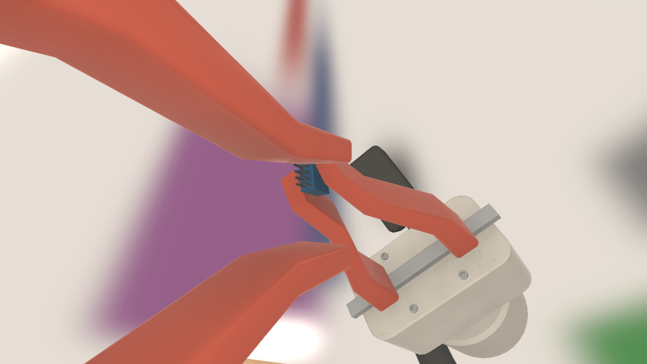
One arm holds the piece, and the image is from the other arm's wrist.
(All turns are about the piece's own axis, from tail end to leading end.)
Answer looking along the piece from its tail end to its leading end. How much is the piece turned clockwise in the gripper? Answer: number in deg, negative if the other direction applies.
-27
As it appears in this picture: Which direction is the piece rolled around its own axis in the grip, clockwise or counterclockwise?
clockwise
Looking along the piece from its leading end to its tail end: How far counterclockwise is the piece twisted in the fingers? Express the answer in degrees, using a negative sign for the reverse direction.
-27
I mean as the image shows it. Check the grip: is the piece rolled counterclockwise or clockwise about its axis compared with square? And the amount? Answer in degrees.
clockwise, 27°
